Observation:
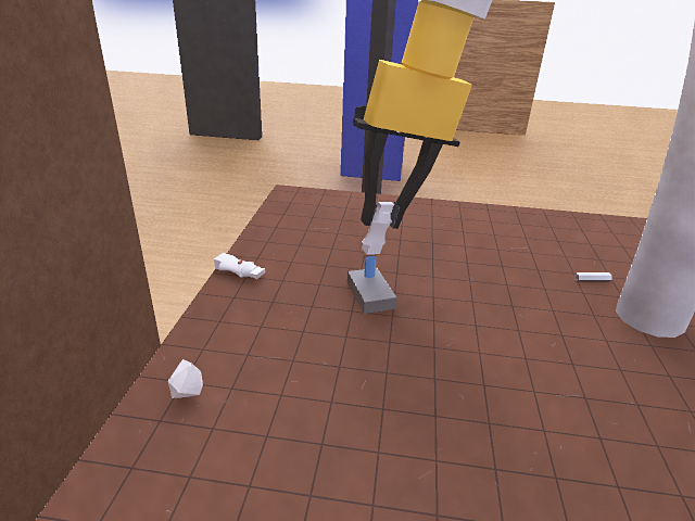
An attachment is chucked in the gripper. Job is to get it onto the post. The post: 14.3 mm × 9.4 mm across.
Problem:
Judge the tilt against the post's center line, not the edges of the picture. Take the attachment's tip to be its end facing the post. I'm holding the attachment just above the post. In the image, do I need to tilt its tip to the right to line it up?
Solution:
Yes
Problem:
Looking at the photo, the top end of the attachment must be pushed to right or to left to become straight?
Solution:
left
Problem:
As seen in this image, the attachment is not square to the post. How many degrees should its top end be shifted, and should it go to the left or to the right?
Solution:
12 degrees, to the left
